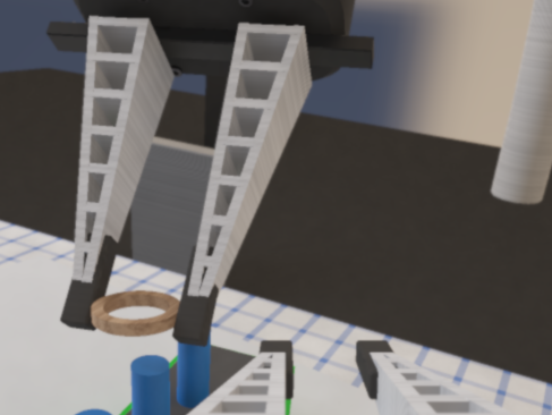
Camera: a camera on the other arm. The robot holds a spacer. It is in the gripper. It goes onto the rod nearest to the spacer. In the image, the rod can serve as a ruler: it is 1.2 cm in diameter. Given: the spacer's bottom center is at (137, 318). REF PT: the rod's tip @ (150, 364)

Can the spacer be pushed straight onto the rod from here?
No. Tilt the spacer's back end 6 degrees to the near side, pivoting on its bottom. Move the spacer 3 mm right. Then push it straight on.
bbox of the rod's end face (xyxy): [130, 354, 169, 375]
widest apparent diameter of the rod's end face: 39 px
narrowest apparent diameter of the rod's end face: 21 px
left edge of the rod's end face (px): (130, 365)
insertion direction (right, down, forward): [-0.09, 0.88, 0.47]
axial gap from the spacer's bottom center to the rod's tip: 17 mm
